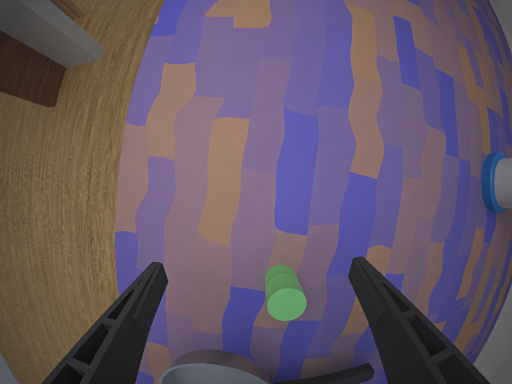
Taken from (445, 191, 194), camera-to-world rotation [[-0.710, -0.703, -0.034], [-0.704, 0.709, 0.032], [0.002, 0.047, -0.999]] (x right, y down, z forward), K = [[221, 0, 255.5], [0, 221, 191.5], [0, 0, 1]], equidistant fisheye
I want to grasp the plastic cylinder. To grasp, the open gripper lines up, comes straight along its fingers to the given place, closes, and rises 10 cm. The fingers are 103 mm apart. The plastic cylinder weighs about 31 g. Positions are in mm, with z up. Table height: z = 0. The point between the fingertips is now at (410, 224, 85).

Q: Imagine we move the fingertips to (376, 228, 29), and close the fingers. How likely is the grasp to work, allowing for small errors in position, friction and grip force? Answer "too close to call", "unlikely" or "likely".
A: likely

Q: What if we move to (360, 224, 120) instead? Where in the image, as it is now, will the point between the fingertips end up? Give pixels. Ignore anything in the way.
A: (333, 362)

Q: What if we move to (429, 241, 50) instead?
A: (221, 250)
